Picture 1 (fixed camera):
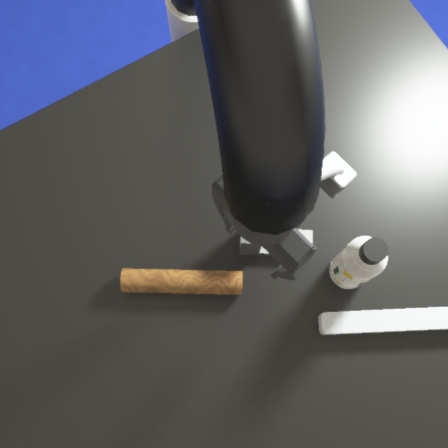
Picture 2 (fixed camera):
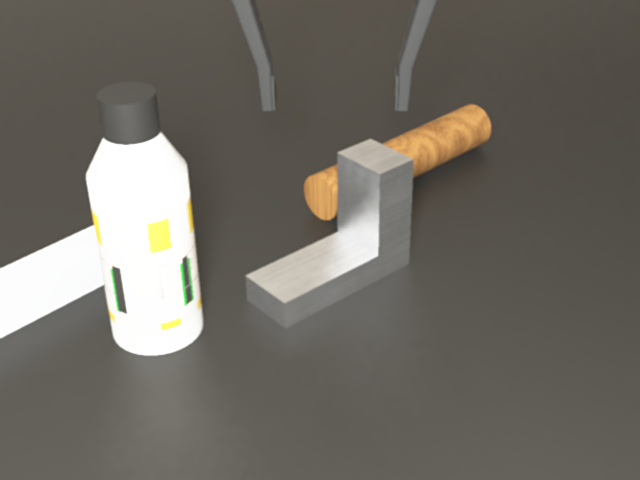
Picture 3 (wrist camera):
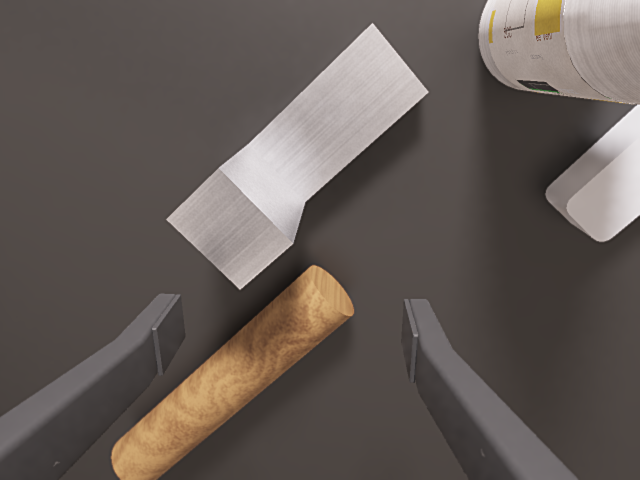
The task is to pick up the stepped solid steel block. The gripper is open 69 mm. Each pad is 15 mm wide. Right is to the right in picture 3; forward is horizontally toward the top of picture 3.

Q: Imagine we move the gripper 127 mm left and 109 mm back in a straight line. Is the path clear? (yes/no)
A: yes
